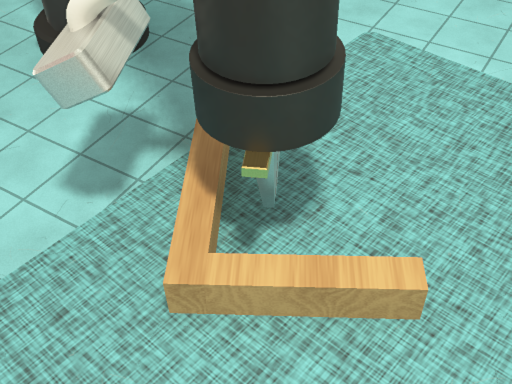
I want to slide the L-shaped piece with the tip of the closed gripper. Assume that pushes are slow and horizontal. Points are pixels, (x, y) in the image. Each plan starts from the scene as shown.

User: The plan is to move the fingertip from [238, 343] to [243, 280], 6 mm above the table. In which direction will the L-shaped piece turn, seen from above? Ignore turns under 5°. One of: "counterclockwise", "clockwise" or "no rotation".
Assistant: no rotation

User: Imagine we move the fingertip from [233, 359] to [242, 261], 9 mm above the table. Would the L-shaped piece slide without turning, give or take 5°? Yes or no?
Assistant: Yes

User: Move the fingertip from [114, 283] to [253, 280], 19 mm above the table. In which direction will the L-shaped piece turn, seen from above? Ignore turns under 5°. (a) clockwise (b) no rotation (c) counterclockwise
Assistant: c

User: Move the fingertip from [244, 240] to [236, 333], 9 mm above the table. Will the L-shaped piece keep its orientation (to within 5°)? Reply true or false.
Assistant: true

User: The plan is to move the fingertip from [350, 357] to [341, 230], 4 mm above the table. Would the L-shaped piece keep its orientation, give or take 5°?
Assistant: No.

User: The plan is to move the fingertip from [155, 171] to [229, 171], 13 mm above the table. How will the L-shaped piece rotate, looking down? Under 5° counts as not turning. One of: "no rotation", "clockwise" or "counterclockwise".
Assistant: clockwise

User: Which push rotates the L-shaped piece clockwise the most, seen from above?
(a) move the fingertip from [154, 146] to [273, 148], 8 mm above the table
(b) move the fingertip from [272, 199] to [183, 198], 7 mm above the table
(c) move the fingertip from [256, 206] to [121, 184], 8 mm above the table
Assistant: (a)

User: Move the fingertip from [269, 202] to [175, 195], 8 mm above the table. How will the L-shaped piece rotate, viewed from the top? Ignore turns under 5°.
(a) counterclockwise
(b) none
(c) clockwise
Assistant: a

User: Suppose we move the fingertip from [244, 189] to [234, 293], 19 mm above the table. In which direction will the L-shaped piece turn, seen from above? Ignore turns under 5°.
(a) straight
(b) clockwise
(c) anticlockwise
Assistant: a

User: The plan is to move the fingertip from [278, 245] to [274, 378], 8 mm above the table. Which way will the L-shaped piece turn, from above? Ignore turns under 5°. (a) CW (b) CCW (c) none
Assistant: a
